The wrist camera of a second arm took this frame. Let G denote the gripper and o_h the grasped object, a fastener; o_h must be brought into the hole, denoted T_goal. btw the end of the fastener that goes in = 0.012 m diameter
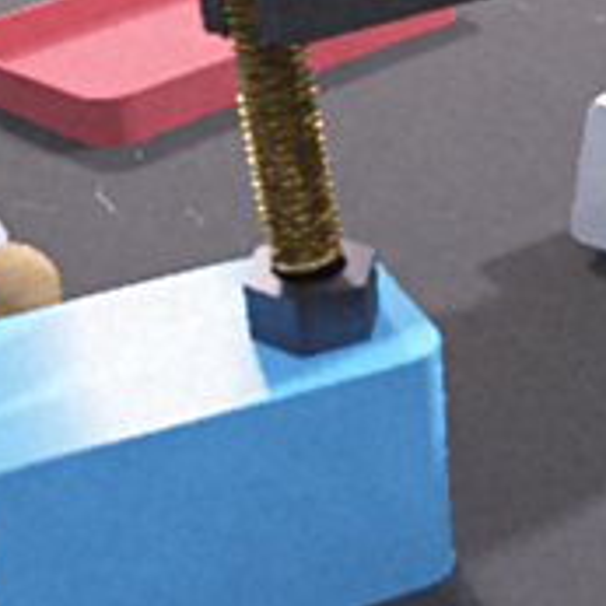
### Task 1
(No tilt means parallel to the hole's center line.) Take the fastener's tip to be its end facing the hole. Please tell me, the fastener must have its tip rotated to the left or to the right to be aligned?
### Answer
To the left.
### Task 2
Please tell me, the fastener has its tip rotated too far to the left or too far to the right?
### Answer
Too far to the right.
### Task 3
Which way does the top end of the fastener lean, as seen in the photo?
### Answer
Left
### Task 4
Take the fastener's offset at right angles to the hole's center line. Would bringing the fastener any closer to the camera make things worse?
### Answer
Yes
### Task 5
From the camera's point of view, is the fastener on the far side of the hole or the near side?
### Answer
The near side
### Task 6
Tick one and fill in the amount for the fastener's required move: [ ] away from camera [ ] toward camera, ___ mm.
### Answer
Away from camera, 2.3 mm
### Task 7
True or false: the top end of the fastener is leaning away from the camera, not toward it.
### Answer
True
